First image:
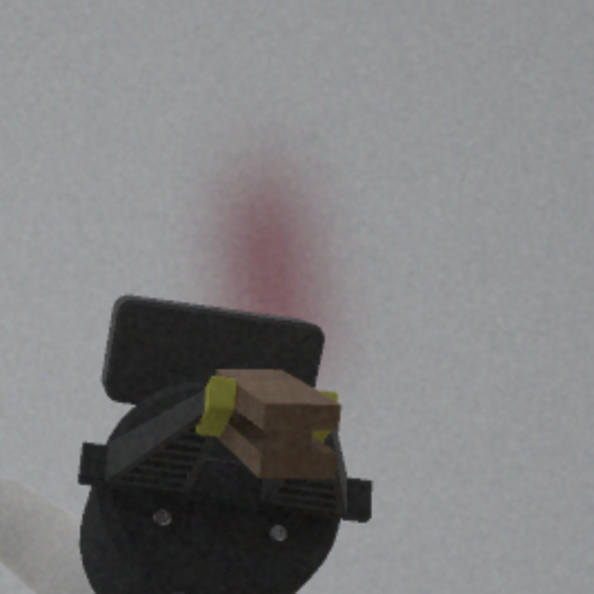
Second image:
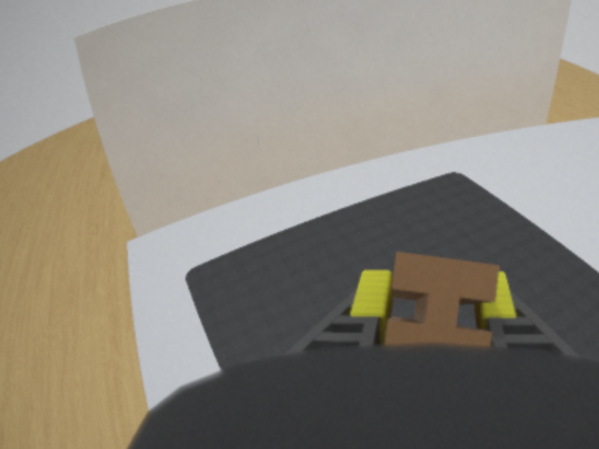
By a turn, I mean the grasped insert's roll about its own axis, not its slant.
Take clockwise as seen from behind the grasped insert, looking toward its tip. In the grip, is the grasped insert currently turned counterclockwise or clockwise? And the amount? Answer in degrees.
clockwise, 6°
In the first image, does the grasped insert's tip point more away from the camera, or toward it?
toward
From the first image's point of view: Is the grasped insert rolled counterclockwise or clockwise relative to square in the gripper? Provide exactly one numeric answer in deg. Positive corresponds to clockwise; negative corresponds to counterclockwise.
-6
